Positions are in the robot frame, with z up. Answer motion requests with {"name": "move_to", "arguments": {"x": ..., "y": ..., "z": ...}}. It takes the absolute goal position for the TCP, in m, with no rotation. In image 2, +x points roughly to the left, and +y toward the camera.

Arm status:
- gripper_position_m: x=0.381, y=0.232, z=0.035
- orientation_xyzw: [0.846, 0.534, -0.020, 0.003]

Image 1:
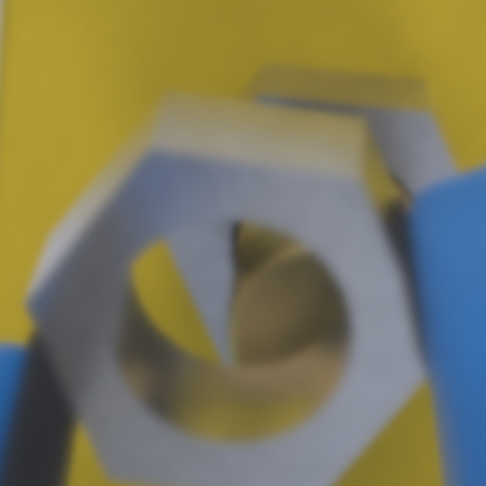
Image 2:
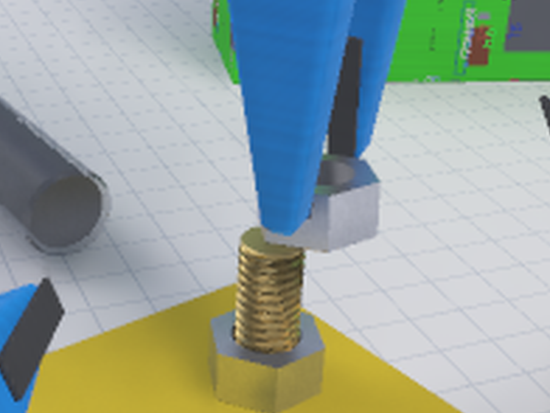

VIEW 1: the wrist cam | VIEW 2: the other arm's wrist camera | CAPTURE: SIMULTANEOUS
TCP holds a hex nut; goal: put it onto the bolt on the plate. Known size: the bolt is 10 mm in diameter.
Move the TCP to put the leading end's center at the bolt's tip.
{"name": "move_to", "arguments": {"x": 0.387, "y": 0.231, "z": 0.033}}
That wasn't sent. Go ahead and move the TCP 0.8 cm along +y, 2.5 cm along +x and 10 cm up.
{"name": "move_to", "arguments": {"x": 0.406, "y": 0.240, "z": 0.135}}
